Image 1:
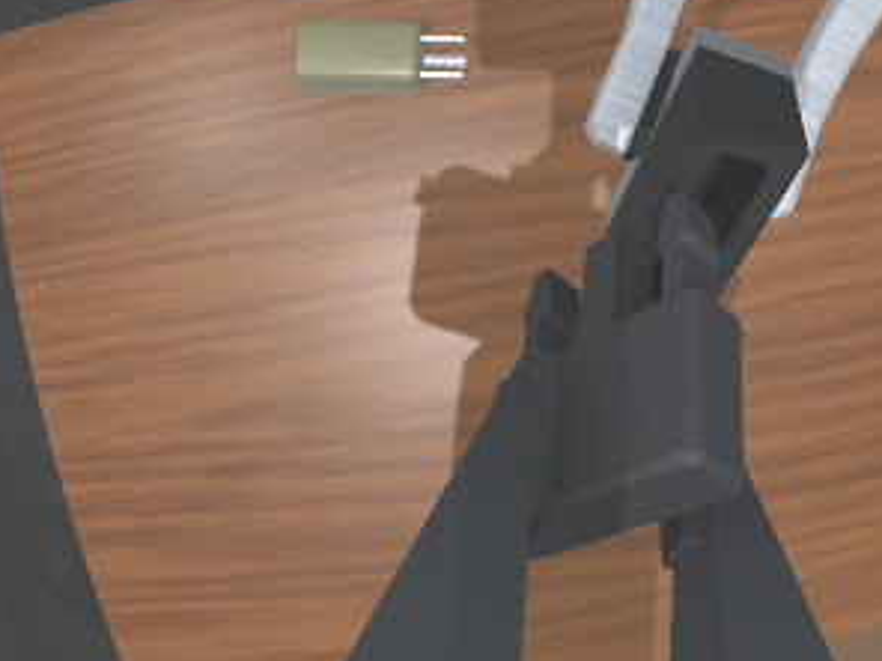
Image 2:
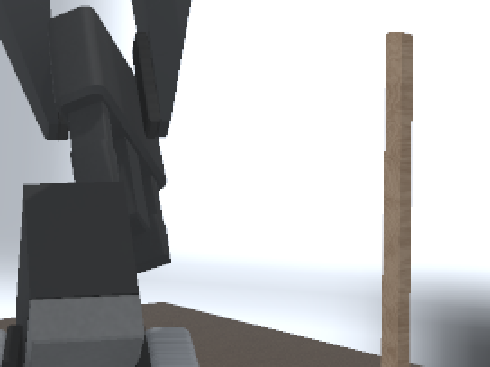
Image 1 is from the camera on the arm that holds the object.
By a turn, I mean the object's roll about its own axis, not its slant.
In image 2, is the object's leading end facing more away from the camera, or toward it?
toward
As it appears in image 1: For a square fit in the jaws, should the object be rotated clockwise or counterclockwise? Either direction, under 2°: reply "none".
counterclockwise
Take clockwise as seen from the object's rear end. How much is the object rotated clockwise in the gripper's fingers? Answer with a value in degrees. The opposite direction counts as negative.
28
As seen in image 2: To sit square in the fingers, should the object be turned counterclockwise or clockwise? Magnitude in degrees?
clockwise, 28°
